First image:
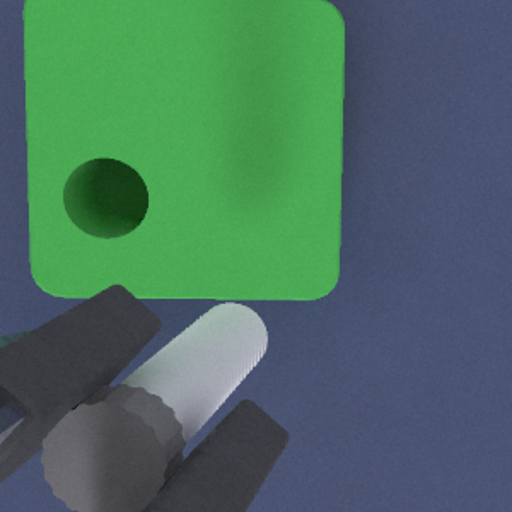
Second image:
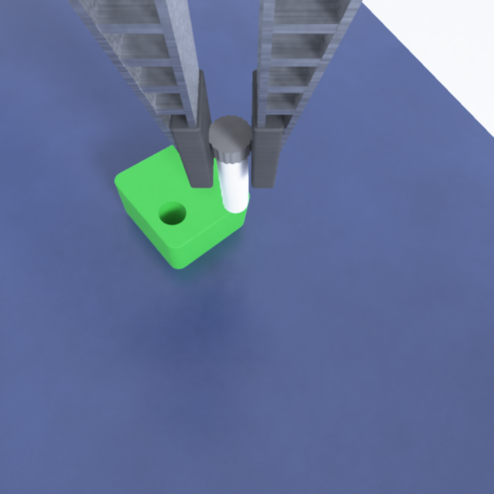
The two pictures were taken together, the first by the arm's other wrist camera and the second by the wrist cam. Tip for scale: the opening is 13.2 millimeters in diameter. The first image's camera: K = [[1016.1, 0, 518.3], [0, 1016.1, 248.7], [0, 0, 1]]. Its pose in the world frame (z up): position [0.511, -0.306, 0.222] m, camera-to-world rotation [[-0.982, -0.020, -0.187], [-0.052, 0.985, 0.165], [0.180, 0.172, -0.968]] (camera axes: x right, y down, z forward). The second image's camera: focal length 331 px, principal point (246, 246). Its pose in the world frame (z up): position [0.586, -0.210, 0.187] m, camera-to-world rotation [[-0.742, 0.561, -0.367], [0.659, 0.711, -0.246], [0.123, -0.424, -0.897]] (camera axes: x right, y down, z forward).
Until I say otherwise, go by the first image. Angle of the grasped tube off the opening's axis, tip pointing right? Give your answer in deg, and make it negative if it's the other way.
11
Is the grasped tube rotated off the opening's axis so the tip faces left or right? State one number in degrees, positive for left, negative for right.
-11
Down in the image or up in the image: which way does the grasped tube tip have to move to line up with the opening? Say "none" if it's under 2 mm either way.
up
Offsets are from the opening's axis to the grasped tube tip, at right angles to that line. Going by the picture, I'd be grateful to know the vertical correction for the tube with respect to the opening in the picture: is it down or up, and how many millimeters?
Up, 20 mm
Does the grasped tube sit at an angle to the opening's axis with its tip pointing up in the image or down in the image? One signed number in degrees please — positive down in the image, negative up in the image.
-1
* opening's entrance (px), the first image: (106, 198)
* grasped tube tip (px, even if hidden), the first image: (234, 335)
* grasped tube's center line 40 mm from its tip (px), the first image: (137, 429)
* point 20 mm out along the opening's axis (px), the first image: (76, 215)
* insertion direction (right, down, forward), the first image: [-0.18, -0.17, 0.97]
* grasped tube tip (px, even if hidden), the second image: (235, 202)
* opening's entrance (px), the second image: (172, 213)
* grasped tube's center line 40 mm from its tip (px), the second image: (231, 152)
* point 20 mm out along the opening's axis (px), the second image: (168, 188)
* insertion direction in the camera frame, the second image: [-0.12, 0.42, 0.90]
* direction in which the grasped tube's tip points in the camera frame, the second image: [0.00, 0.29, 0.96]
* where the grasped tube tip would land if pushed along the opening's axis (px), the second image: (233, 217)
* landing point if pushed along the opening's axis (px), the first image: (241, 315)
